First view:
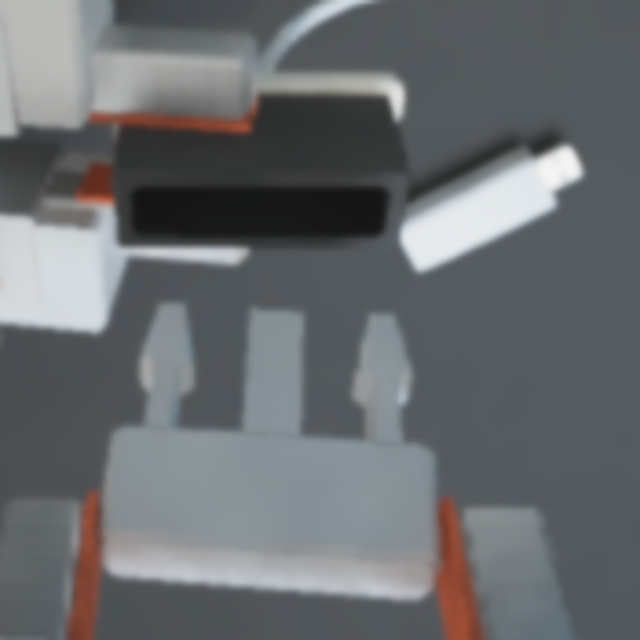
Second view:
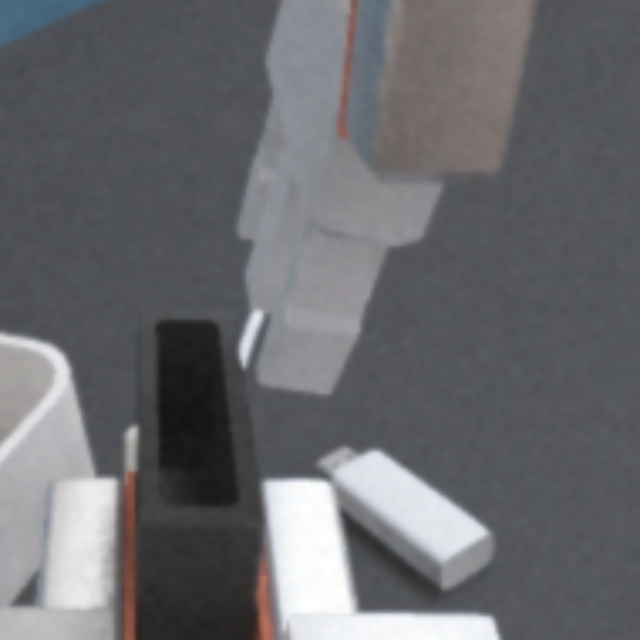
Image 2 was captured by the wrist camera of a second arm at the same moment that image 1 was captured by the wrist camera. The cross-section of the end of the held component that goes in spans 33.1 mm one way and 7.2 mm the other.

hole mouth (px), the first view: (258, 212)
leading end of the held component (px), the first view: (275, 326)
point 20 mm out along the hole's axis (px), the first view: (263, 311)
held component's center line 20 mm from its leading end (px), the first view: (269, 459)
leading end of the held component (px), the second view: (279, 299)
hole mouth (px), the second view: (192, 401)
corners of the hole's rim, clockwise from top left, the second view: (155, 319), (218, 320), (240, 507), (159, 506)
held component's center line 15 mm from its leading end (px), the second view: (318, 180)
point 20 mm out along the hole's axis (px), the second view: (199, 248)
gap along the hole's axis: 12.5 mm
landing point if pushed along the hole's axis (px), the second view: (270, 390)
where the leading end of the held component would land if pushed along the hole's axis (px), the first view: (271, 266)
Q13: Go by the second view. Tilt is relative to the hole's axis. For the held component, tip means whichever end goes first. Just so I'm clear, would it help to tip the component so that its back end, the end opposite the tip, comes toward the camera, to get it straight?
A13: No
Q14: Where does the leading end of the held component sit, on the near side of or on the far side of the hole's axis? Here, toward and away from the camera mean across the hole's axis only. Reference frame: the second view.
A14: far side
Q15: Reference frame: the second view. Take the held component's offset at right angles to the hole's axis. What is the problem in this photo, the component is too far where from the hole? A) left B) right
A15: B
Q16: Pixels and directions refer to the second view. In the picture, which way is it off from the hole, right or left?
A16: right
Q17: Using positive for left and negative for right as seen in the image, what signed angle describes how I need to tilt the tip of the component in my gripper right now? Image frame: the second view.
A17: -10°
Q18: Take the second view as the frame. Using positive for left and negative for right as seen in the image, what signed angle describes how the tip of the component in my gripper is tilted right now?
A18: 10°
